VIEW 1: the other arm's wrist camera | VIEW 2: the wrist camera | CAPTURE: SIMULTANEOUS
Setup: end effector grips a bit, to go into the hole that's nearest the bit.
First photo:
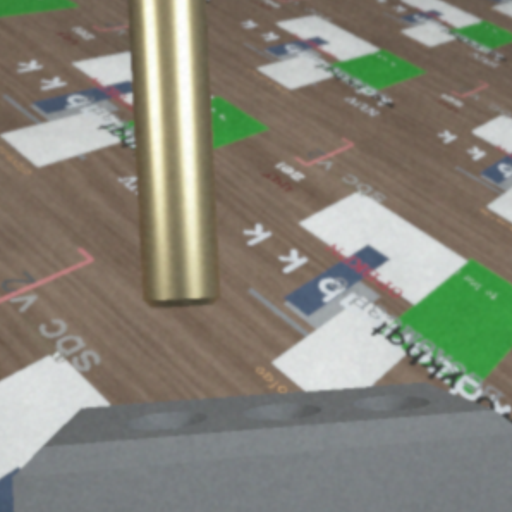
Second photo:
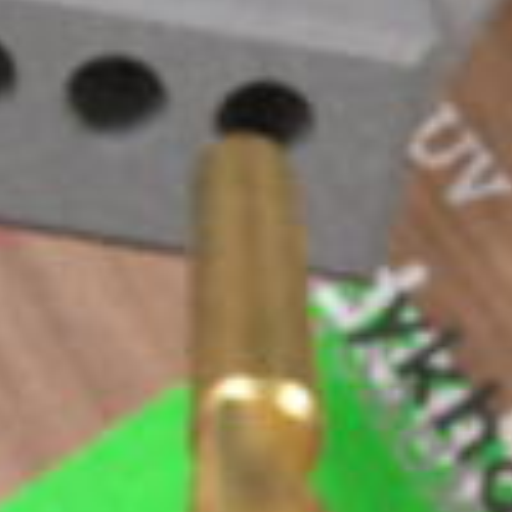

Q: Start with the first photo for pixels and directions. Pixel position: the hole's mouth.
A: x=166, y=420
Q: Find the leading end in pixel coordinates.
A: x=182, y=306
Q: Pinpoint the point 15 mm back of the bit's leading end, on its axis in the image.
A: x=174, y=150
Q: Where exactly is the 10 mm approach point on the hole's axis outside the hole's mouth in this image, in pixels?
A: x=161, y=318
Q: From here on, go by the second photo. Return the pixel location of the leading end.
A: x=242, y=179
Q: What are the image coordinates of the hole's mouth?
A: x=264, y=128
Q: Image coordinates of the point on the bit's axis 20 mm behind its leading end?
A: x=249, y=329
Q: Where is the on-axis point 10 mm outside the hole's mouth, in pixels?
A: x=269, y=187
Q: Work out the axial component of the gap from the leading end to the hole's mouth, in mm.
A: 11
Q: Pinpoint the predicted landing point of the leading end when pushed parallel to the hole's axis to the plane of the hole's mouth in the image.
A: x=238, y=113
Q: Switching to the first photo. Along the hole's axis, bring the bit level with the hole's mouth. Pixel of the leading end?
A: x=188, y=420
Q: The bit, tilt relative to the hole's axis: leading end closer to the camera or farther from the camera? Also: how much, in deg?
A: 0 degrees
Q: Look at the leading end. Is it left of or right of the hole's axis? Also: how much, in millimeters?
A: 2 mm right
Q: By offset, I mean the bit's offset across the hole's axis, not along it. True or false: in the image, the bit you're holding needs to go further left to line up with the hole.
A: True
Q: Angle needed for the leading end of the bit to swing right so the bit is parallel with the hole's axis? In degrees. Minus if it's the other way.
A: 0
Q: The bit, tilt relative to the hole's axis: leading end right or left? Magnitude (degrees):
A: 0 degrees
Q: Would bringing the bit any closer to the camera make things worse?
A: Yes
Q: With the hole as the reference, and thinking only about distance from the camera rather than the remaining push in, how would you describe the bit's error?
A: Closer to the camera than the target
